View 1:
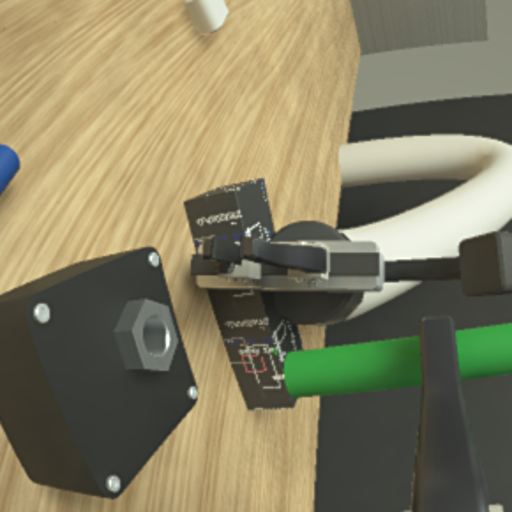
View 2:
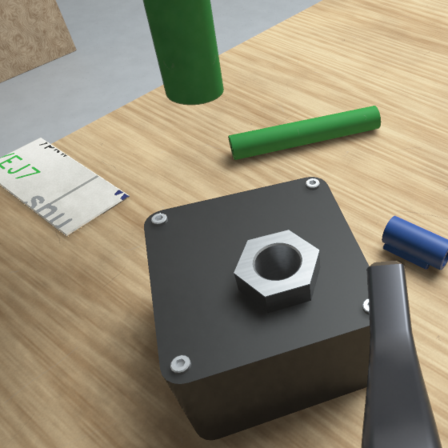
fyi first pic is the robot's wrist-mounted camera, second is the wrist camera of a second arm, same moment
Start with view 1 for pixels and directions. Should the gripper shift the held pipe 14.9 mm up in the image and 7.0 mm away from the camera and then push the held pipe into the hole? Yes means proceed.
No. Tilt the held pipe's tail end 3° away from the camera, pivoting on its tip. Then make that move, and push it straight in.
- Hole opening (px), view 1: (156, 335)
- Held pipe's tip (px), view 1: (293, 374)
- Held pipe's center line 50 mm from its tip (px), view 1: (475, 353)
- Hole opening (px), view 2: (277, 261)
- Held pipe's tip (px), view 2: (195, 90)
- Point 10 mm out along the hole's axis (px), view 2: (274, 238)
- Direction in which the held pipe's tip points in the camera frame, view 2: [-0.05, 0.71, 0.70]
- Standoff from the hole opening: 52.1 mm
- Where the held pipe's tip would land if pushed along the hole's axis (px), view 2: (233, 242)
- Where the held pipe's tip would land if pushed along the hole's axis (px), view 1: (147, 382)
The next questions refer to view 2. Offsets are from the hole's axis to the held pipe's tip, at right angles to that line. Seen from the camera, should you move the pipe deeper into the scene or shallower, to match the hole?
Shallower
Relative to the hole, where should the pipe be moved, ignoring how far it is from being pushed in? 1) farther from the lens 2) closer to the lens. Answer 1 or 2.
2
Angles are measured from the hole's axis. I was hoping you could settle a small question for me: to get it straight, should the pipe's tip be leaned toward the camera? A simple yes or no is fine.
No
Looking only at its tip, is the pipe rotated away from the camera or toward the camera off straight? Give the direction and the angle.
Toward the camera, 2°
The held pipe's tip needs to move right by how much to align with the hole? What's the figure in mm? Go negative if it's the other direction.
11.9
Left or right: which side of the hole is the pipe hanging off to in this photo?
left
